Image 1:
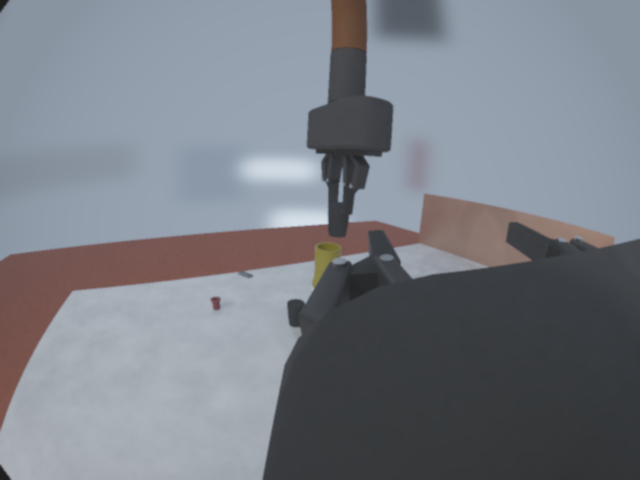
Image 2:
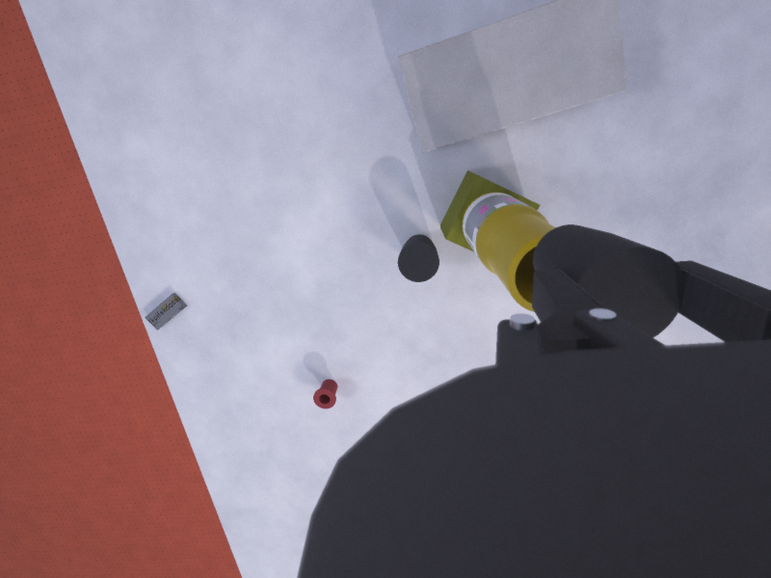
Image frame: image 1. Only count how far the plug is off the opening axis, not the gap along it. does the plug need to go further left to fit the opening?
yes
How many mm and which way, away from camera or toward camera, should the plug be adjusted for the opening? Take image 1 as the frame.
6.5 mm toward the camera.
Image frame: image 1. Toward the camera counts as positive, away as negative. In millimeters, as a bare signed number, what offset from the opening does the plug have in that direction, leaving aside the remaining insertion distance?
-6.5
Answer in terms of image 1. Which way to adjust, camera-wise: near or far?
Near.
